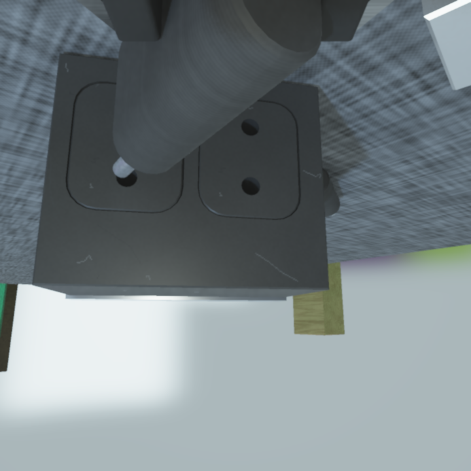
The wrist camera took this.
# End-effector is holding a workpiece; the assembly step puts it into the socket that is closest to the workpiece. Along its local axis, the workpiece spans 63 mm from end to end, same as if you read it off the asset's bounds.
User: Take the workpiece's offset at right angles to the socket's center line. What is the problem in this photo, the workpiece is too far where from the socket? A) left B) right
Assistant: A
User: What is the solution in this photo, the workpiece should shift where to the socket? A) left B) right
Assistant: B
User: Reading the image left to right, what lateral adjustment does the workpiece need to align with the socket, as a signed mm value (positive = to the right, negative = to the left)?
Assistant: +1.0 mm
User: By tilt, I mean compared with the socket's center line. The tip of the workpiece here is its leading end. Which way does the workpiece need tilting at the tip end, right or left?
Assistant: Right
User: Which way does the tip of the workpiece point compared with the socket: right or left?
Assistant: Left
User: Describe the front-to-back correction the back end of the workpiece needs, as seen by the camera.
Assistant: Leaning away from the camera
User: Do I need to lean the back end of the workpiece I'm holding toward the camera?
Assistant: No.
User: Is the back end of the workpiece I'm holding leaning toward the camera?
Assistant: Yes.
